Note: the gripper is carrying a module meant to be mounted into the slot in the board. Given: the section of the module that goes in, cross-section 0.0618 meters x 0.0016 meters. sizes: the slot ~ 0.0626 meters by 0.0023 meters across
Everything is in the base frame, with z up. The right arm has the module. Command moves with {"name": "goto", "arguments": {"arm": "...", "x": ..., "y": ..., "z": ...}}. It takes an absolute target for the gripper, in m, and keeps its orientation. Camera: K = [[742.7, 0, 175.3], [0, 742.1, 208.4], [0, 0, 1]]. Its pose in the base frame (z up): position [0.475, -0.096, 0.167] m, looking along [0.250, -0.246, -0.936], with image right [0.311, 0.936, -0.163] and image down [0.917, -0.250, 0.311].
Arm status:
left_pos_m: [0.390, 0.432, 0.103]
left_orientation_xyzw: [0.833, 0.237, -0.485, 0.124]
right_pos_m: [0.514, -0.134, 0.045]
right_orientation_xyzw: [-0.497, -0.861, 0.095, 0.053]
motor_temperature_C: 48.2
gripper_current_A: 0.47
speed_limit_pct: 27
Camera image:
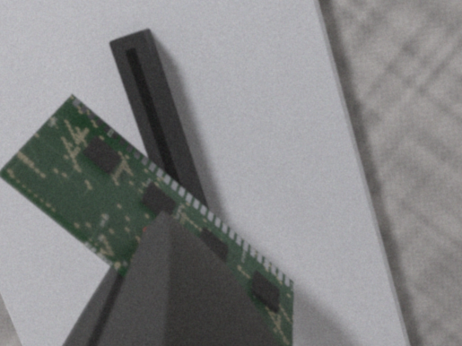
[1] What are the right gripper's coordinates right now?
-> [0.514, -0.134, 0.045]
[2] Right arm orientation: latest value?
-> [-0.497, -0.861, 0.095, 0.053]
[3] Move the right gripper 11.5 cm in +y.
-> {"name": "goto", "arguments": {"arm": "right", "x": 0.514, "y": -0.019, "z": 0.045}}
